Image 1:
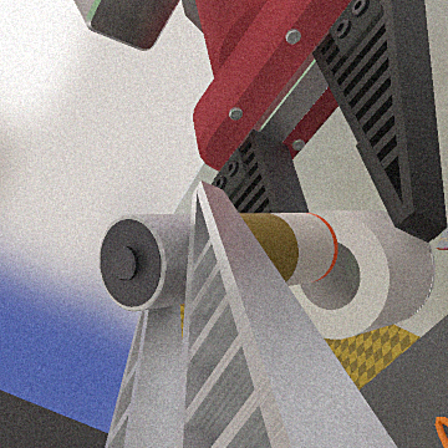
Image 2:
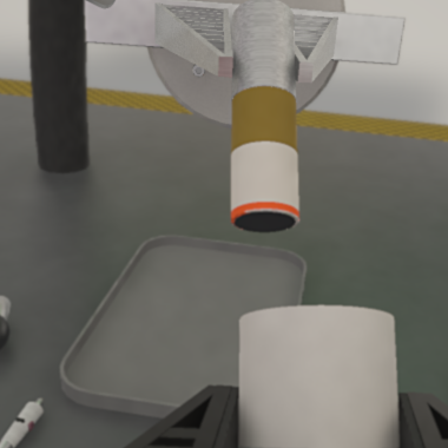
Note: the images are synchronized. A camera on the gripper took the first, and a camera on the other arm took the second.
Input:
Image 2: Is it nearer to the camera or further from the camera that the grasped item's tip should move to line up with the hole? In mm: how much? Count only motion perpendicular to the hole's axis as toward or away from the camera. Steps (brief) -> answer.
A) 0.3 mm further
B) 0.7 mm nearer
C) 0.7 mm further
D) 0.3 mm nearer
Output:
Image 2: tip at (264, 222), hole at (316, 320)
Image 1: tip at (307, 247), hole at (328, 275)
Let g be the gap along the axis, d the offset away from image 2's camera, and s the offset to the right in image 2
s ≈ -10.4 mm
In image 2 it looks 20.3 mm out along the axis: 0.99 g - 0.17 d - 0.01 s = 20.3
In image 1 it looks -6.2 mm across the axis (down is positive): 0.84 d + 0.54 s = -6.2
Solving: g = 20.3 mm, d = -0.7 mm
Answer: C

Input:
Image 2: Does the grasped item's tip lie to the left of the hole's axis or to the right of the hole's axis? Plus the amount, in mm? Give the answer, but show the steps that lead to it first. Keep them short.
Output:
Tip at (264, 222), hole at (316, 320)
Gap along the axis ≈ 20.4 mm
Pushed straight in, it lands at (264, 319)
Its miss has a component of 51.8 px to the left
Scale that way ≈ 4.99 px/mm
Offset = 51.8 / 4.99 = 10.4 mm
Answer: left, 10.4 mm

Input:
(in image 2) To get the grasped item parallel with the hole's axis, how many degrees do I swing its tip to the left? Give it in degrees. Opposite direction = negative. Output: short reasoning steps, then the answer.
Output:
Tip at (264, 222)
50 mm back along its center line: (263, 17)
If it were straight, that would be at (266, 15)
The difference has a component of 3.4 px to the left
At about 4.35 px/mm, that's 3.4 / 4.35 = 0.8 mm
Its tail end leans asin(0.8 / 50) = 1° that way, so its tip points to the right
Answer: 1
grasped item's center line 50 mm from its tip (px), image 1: (128, 263)
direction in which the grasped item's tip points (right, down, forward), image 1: [0.67, -0.04, 0.74]
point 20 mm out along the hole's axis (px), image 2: (314, 225)
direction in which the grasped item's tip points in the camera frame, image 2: [0.01, 0.96, -0.27]
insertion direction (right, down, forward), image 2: [-0.01, 0.97, -0.25]
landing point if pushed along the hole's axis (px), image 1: (355, 243)
